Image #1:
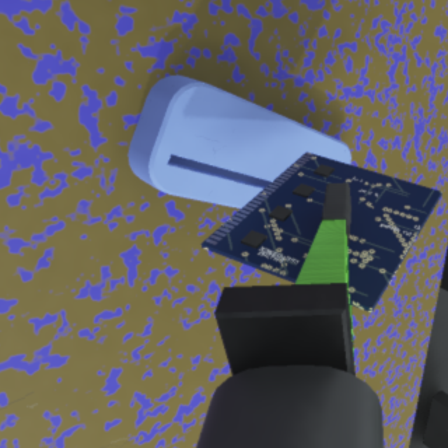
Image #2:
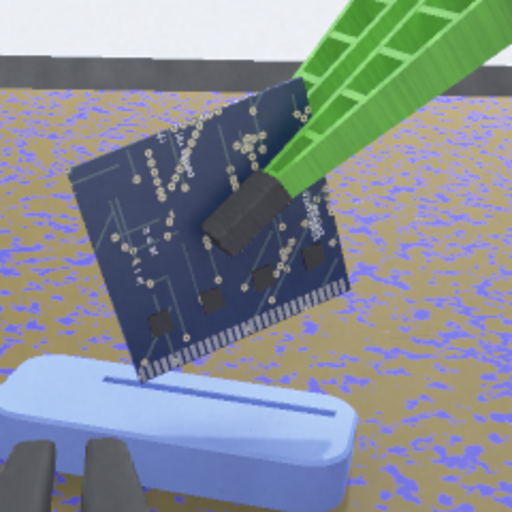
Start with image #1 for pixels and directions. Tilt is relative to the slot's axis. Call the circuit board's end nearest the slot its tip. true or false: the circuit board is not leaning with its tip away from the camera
true
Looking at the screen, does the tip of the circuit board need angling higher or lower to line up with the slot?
Higher
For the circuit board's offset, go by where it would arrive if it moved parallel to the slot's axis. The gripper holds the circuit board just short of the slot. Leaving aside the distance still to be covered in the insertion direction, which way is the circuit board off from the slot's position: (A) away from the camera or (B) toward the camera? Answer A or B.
B
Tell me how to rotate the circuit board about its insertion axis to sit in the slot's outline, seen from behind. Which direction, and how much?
Clockwise, 37 degrees
